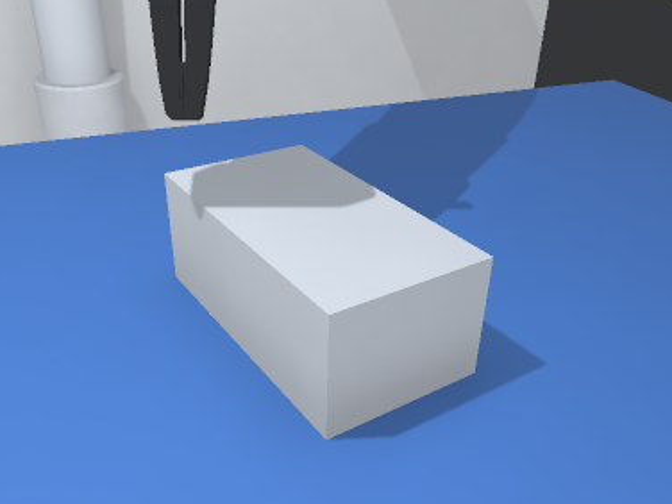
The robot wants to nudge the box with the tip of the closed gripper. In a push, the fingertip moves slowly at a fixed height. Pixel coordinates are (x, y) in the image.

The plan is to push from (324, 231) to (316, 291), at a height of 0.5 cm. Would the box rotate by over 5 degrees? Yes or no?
Yes
